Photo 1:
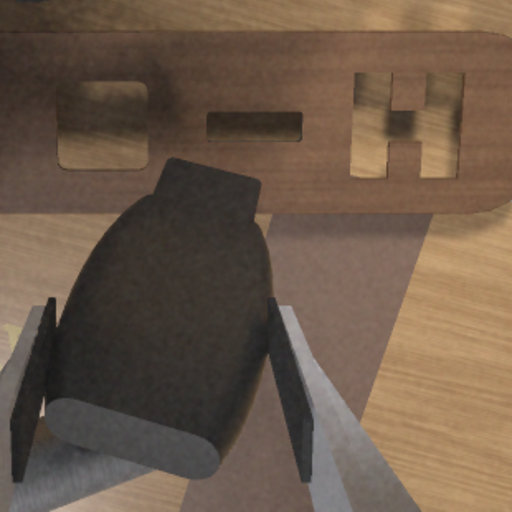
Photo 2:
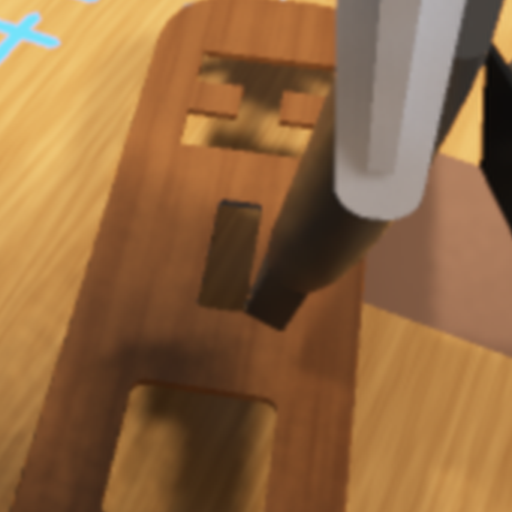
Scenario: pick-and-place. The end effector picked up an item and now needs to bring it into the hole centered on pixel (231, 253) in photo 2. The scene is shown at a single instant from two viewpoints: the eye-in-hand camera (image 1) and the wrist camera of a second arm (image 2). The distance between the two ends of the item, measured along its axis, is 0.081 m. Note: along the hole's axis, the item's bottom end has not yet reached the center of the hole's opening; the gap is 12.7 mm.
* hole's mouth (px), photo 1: (254, 126)
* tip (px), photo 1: (212, 179)
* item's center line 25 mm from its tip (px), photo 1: (194, 238)
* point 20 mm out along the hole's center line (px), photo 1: (263, 145)
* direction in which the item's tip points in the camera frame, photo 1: [0.22, -0.43, 0.88]
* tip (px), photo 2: (285, 262)
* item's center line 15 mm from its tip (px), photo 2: (311, 220)
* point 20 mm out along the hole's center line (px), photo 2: (233, 171)
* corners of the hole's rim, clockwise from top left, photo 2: (219, 198), (263, 204), (244, 313), (196, 306)
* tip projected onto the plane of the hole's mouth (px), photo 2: (282, 314)
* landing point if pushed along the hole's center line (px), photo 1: (209, 165)
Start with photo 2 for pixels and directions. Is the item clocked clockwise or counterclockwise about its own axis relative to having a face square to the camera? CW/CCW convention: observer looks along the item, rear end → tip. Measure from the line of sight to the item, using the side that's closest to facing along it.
counterclockwise
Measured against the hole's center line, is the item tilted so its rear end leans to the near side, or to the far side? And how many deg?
14° to the near side
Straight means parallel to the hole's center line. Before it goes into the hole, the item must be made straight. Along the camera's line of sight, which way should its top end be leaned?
Away from the camera
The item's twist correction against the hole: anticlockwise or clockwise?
The twist correction is anticlockwise.
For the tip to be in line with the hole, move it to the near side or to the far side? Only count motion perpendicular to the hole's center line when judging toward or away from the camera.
far side
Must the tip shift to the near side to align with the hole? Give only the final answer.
no
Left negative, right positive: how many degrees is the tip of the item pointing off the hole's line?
-14°
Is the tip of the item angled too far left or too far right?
Too far left
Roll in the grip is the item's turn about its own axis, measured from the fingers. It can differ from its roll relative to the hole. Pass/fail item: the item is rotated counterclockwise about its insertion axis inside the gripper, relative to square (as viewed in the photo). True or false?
False
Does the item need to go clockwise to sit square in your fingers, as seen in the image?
No
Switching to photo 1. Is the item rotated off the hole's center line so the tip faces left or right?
right
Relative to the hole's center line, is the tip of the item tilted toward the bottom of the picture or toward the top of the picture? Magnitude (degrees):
15° up
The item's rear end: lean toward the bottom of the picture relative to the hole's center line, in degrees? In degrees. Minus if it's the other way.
15
